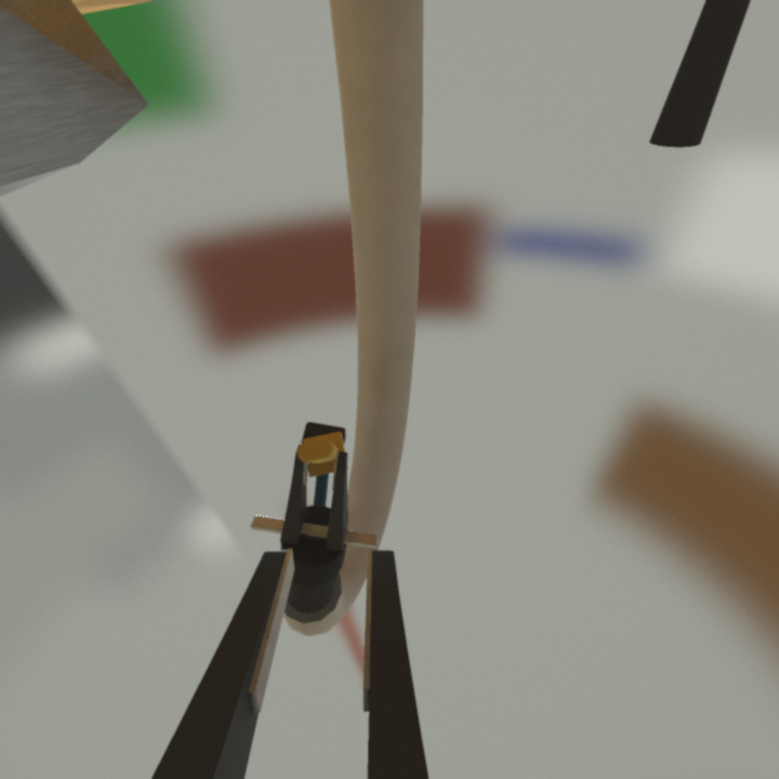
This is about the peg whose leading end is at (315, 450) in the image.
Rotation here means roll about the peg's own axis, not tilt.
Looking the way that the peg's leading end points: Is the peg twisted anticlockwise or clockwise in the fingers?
clockwise

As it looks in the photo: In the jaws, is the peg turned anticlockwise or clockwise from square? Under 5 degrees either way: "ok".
anticlockwise

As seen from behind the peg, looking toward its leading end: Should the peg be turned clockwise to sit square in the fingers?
no

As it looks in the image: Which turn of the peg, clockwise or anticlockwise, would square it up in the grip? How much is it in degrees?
clockwise, 22 degrees
